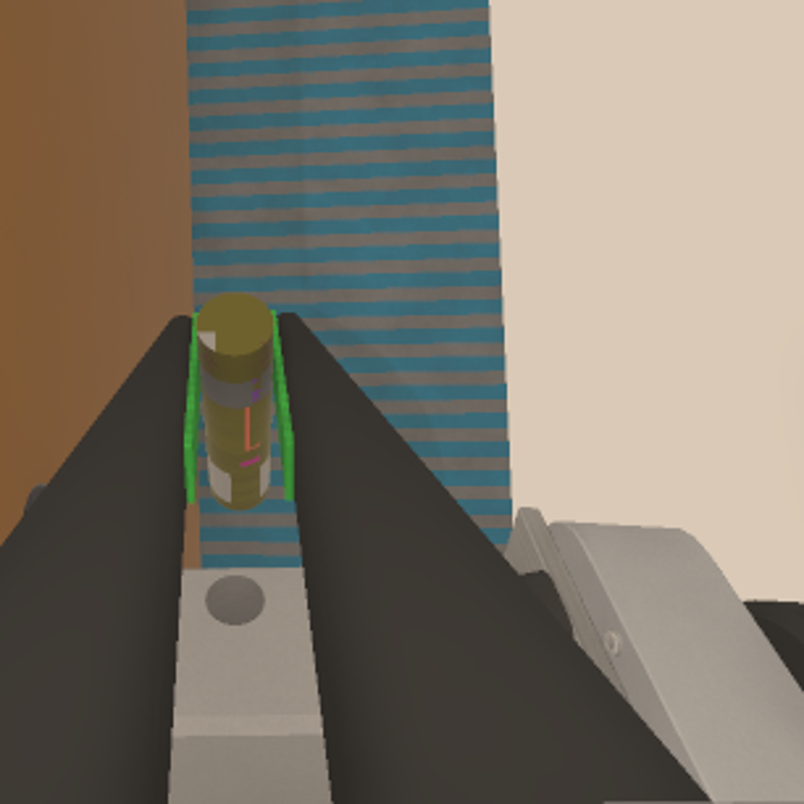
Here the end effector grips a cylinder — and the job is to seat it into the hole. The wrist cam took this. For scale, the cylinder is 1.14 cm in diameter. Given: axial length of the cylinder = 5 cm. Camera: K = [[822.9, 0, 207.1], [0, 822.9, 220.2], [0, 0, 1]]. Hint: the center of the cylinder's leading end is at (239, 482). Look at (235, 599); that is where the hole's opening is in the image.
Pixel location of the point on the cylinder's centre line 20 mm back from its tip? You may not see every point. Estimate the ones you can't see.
(237, 427)
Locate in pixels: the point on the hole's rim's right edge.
(264, 598)
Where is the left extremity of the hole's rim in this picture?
(205, 600)
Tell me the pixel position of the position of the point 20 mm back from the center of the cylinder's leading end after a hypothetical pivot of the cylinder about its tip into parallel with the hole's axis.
(236, 396)
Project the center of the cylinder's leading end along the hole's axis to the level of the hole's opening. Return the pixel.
(242, 579)
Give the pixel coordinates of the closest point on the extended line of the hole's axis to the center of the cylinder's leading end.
(231, 500)
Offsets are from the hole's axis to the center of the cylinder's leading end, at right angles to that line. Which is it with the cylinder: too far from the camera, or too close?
Too far from the camera, 5 mm.
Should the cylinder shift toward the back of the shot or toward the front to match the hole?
Toward the front
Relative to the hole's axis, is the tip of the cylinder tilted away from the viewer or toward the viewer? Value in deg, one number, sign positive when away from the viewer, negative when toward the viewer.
+21
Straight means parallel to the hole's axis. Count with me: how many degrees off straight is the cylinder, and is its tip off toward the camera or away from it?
21 degrees, away from the camera.
